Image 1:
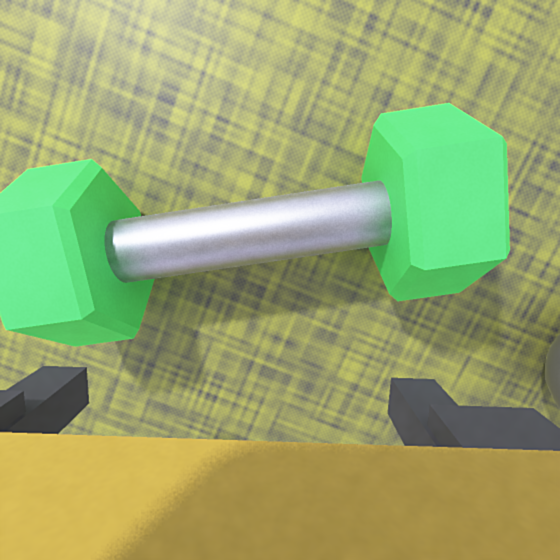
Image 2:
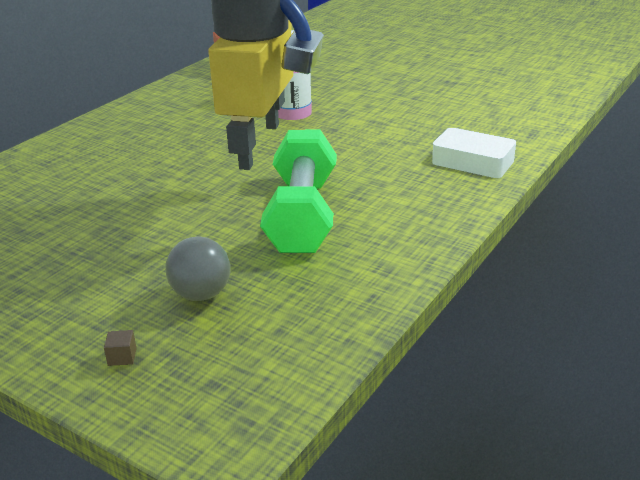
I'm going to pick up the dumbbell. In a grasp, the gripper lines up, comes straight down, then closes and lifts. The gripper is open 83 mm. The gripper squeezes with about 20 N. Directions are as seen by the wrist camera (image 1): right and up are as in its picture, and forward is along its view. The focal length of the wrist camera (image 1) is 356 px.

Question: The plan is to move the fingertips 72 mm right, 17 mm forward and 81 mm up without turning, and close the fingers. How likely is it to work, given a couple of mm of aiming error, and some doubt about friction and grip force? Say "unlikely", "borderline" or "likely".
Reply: unlikely
